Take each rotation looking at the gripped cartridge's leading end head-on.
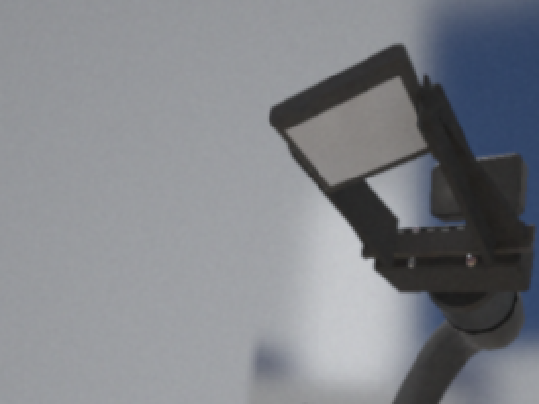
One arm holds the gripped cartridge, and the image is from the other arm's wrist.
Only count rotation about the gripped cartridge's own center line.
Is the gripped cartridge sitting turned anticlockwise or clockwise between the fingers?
anticlockwise
